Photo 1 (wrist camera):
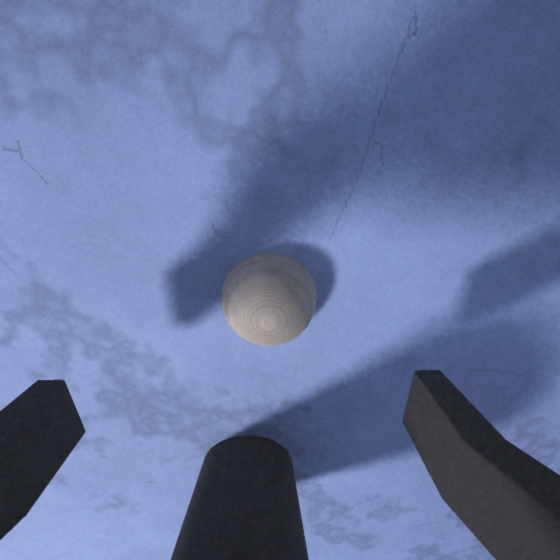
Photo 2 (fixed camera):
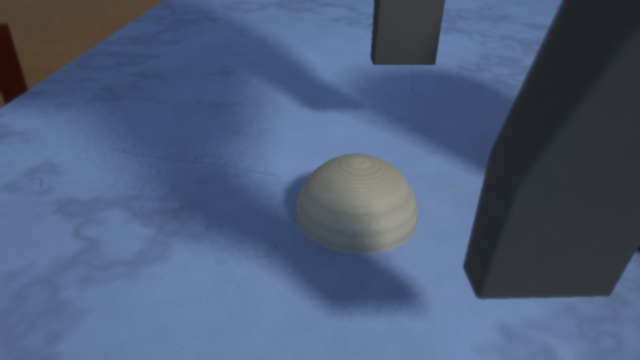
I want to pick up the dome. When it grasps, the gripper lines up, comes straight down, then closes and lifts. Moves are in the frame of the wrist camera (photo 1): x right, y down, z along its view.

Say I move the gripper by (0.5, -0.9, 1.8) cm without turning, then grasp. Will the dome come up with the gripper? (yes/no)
no

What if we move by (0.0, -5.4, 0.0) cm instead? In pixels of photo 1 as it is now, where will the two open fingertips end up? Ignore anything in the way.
(75, 237) and (407, 232)
